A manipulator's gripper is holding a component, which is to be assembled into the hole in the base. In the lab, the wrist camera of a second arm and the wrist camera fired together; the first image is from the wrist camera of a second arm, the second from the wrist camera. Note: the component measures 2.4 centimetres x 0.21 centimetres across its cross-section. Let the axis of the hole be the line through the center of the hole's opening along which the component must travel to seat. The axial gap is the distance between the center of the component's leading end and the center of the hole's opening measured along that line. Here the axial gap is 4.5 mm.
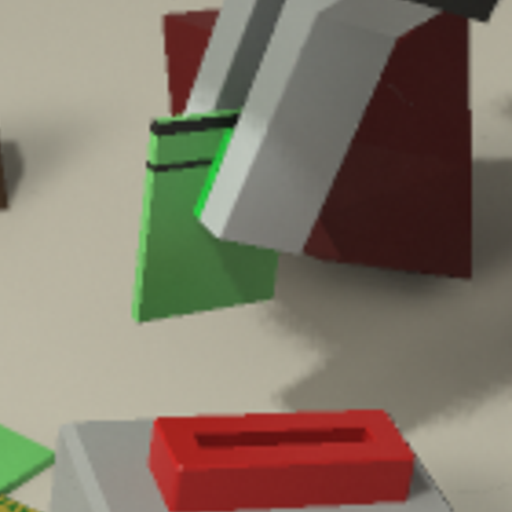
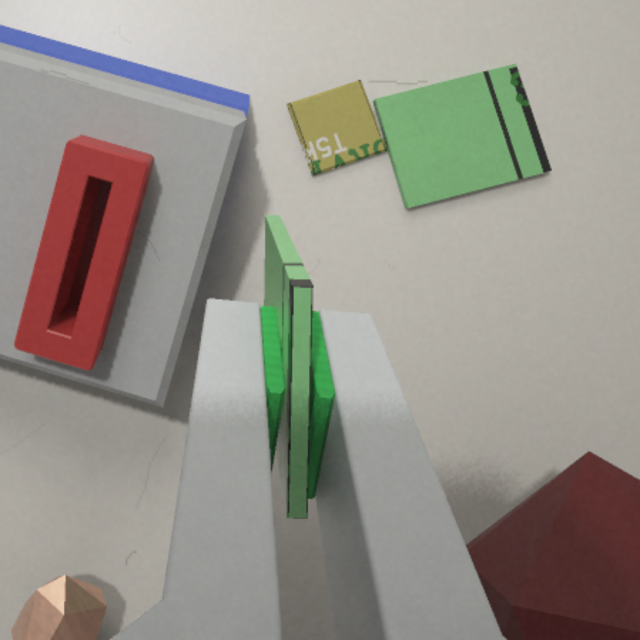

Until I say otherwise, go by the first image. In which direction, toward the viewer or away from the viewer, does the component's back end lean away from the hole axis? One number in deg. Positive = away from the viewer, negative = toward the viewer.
+1
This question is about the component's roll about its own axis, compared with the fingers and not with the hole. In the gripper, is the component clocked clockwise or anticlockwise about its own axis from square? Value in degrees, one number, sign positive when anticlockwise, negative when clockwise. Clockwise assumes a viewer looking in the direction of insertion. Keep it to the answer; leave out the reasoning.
+5
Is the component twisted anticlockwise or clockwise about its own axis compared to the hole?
Anticlockwise
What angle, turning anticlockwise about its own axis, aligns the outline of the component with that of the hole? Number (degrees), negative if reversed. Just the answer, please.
-15
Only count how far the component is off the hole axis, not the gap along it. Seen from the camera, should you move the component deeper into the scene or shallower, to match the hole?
Shallower
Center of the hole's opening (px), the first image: (285, 436)
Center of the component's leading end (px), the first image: (203, 308)
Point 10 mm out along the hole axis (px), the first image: (295, 374)
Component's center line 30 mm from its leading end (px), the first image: (224, 125)
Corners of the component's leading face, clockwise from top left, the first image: (130, 317), (265, 294), (272, 300), (137, 324)
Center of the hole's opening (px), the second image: (79, 257)
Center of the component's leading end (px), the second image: (271, 295)
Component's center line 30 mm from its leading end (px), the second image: (297, 394)
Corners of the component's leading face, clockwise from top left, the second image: (265, 215), (279, 215), (276, 374), (262, 373)
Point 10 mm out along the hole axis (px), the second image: (63, 278)
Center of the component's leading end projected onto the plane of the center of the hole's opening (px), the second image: (269, 285)
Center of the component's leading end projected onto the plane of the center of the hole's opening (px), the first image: (199, 334)
